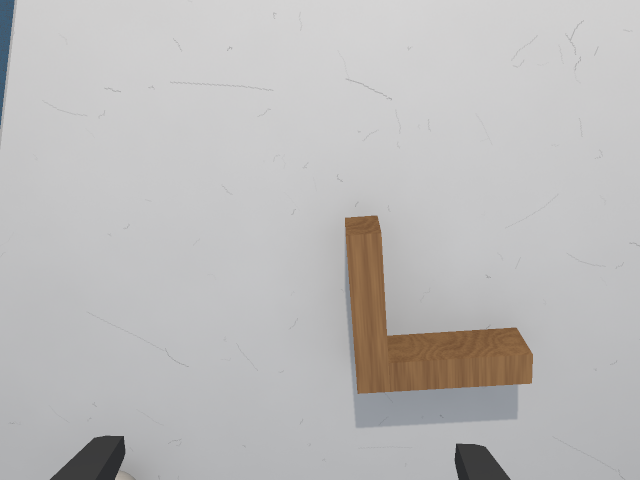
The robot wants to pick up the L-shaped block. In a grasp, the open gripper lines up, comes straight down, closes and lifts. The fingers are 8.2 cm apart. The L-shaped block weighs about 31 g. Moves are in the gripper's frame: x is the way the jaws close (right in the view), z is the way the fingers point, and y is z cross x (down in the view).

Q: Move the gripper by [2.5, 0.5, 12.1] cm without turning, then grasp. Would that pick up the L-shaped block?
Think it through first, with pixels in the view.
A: Open fingertips: [274, 277] and [460, 280]
Their height above the table: 1.5 cm
Way in: clear.
The fingers overlap it by 1.0 cm from their tips.
Width at the pads: 1.4 cm
Once gripped, the pads press on it head-on.
Weight: about 31 g
Center of mass: [407, 329], 3.3 cm horizontally from the middle of where it's gripped
The pads can hold that.
Answer: Yes

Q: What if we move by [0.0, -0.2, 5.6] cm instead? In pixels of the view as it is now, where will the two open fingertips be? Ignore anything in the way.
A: [179, 330] and [424, 334]

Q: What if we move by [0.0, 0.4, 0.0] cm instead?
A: [125, 457] and [453, 465]
